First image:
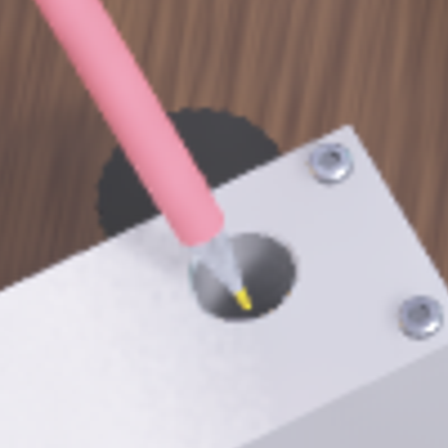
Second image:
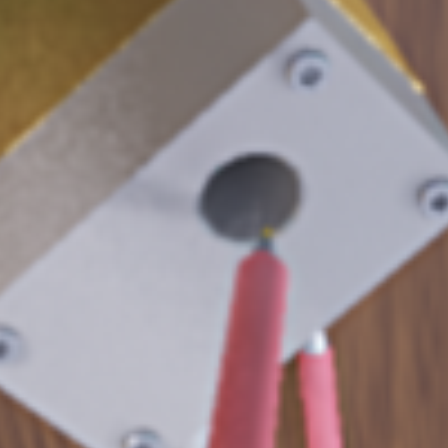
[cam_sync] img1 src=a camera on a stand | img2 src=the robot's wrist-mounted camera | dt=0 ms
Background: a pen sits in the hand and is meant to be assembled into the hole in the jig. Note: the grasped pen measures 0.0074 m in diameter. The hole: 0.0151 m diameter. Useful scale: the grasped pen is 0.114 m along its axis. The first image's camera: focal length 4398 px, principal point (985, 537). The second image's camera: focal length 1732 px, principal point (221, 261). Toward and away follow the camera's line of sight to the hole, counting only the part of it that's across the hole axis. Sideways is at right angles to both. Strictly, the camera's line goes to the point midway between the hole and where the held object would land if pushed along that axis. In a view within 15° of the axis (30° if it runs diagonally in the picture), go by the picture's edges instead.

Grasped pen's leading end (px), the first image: (248, 307)
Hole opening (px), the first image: (243, 274)
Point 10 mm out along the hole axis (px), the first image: (228, 237)
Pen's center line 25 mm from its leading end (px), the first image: (174, 182)
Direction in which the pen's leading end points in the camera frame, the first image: [0.30, 0.67, 0.68]
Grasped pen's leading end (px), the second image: (267, 231)
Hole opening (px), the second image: (251, 200)
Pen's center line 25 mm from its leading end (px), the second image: (258, 303)
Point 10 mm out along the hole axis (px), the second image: (268, 238)
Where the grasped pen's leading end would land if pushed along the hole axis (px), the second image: (267, 230)
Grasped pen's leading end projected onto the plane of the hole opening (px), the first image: (248, 308)
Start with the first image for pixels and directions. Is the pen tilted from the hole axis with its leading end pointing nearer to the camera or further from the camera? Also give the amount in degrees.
19.2 degrees nearer
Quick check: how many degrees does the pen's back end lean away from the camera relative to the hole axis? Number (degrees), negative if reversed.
+19.2
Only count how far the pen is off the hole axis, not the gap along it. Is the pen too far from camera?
No
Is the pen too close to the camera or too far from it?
Too close
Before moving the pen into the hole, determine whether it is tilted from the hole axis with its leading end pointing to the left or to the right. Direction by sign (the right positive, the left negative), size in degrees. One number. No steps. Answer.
+7.3
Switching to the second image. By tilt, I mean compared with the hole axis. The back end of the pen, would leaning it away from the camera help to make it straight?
Yes
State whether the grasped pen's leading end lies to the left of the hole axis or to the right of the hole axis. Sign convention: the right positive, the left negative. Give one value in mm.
+0.4
